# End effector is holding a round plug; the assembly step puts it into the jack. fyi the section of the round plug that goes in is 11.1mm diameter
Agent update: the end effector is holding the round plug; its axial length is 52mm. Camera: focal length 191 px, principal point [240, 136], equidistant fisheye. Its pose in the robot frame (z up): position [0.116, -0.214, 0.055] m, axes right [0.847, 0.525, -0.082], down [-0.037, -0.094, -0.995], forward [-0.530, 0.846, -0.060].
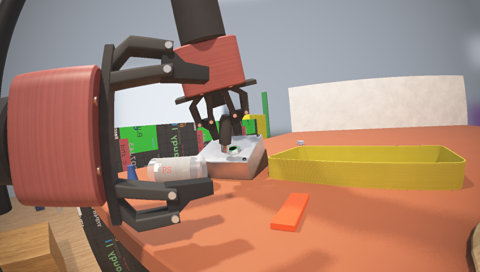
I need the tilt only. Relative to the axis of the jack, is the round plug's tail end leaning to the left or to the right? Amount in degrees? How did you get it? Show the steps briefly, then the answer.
Tip at [224, 152]
50 mm back along its center line: [225, 116]
If it were straight, that would be at [215, 118]
The difference has a component of 10.3 px to the right
At about 0.78 px/mm, that's 10.3 / 0.78 = 13.2 mm
Its tail end leans asin(13.2 / 50) = 15° that way, so its tip points to the left
=> Right, 15°

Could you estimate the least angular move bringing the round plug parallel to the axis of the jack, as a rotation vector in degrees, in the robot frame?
[10, -11, -5]

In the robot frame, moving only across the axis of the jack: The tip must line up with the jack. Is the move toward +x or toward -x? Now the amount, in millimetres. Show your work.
Move to the right ≈ 11.9 mm, along [0.79, 0.59, 0.17]
Move further from the camera ≈ 11.6 mm, along [-0.62, 0.73, 0.31]
x: 11.9 × 0.79 + 11.6 × -0.62 = 2.2 mm
=> +x, 2.2 mm

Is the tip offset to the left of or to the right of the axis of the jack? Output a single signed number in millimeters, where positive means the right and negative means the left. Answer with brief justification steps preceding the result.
Tip at [224, 152], jack at [232, 148]
Gap along the axis ≈ 3.0 mm
Pushed straight in, it lands at [225, 154]
Its miss has a component of 8.4 px to the left
Scale that way ≈ 0.71 px/mm
Offset = 8.4 / 0.71 = 11.8 mm
=> -11.8

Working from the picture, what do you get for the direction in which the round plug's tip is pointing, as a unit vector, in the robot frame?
[-0.26, 0.17, -0.95]

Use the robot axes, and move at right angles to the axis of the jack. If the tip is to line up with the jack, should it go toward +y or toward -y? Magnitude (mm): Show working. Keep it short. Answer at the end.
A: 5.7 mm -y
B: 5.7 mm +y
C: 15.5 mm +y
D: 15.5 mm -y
Move to the right ≈ 11.9 mm, along [0.79, 0.59, 0.17]
Move further from the camera ≈ 11.6 mm, along [-0.62, 0.73, 0.31]
y: 11.9 × 0.59 + 11.6 × 0.73 = 15.5 mm
=> C
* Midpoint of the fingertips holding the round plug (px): [227, 135]
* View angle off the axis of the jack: 65°
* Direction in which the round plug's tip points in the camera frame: [-0.05, 0.94, 0.34]
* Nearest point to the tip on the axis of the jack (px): [232, 146]
